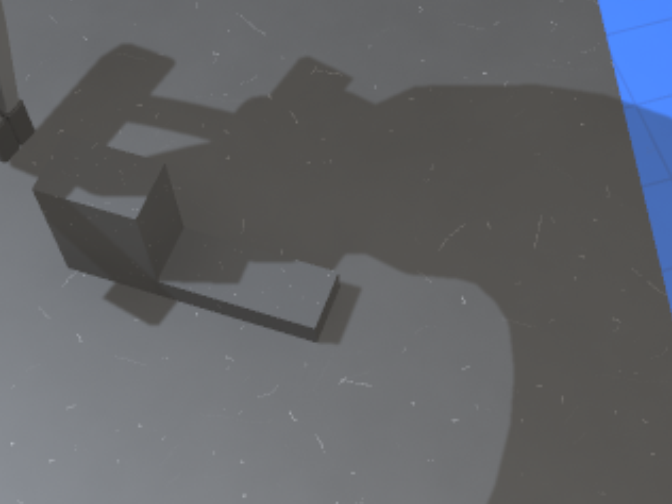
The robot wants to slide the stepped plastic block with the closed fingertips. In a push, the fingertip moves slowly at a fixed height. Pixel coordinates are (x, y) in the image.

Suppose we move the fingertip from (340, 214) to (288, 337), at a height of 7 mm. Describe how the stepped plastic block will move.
It slides, and turns clockwise by about 30° (seen from above).
